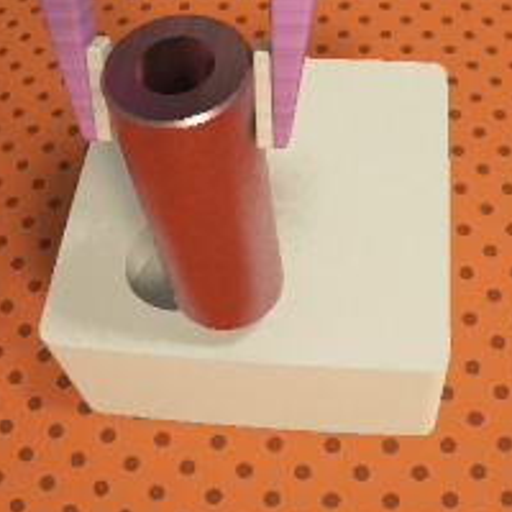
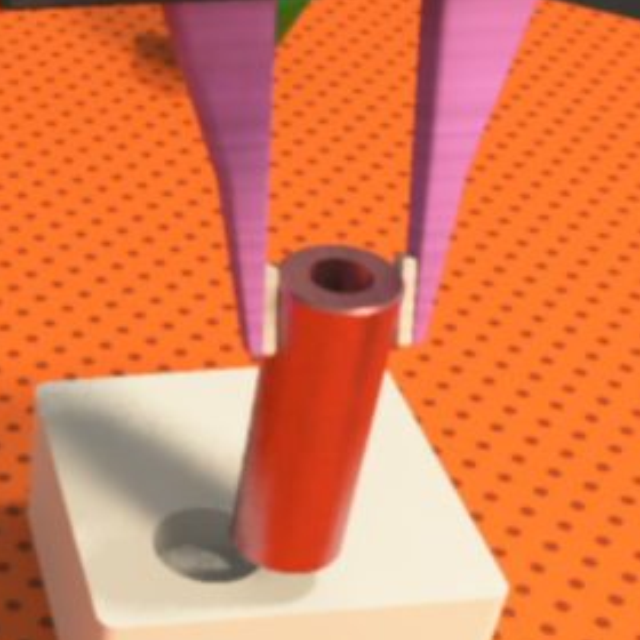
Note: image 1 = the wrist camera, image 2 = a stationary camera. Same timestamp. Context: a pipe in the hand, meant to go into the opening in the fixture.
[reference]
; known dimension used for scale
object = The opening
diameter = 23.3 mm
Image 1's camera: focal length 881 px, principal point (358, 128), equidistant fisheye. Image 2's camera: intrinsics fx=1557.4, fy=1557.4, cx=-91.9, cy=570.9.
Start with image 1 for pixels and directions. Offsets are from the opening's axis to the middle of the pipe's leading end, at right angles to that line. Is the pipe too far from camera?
No
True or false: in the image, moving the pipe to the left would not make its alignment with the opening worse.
True
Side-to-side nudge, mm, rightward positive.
-8.3 mm
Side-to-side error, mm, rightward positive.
8.3 mm
